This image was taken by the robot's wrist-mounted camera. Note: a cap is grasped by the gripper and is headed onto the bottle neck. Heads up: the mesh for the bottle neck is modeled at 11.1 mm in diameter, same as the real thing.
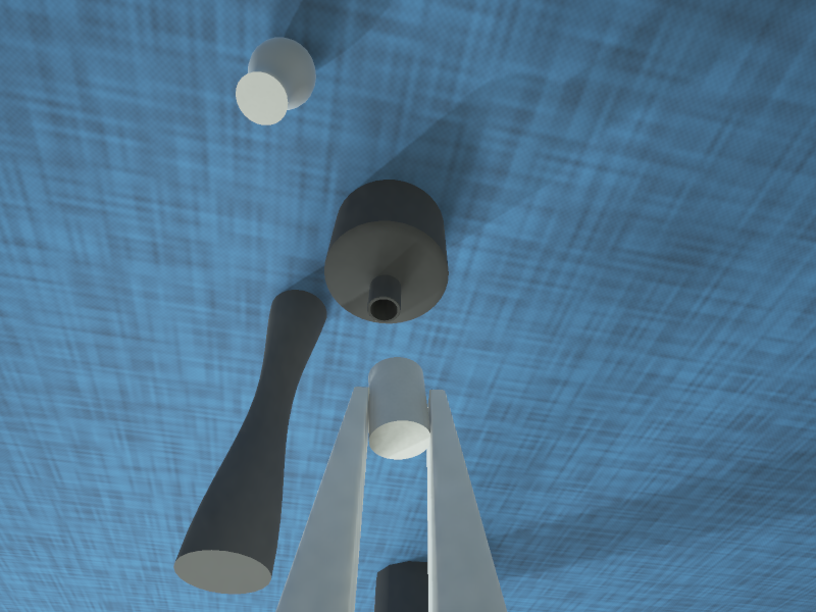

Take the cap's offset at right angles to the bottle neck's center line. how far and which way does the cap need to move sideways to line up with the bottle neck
5 mm left
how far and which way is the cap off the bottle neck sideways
5 mm right
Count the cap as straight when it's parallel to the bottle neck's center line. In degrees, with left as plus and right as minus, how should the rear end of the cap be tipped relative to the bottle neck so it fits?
+4°
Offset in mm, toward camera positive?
2 mm
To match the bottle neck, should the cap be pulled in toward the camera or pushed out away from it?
Pushed out
